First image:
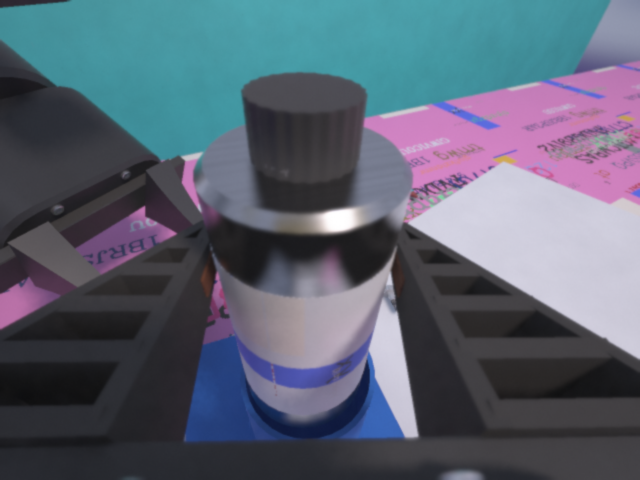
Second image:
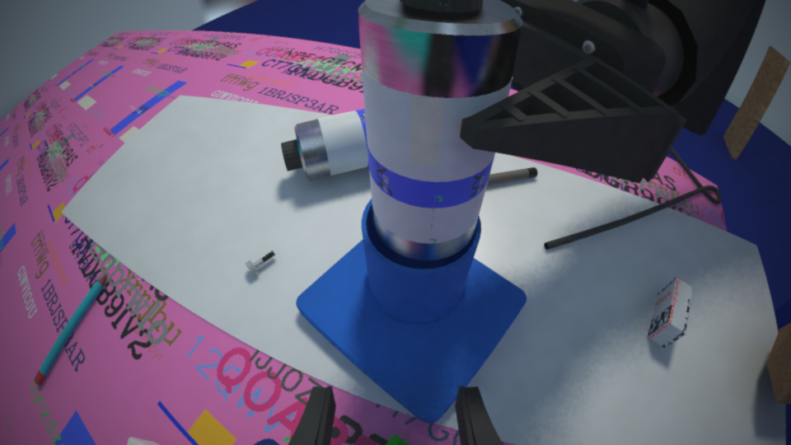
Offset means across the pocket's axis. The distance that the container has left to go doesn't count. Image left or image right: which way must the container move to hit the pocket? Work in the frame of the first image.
Image right
